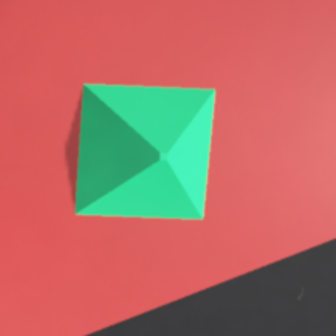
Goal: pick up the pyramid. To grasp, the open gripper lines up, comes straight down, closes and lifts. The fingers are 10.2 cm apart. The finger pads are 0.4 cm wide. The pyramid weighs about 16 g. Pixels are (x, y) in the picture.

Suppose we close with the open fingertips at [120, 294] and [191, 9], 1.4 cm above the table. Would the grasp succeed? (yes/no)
no
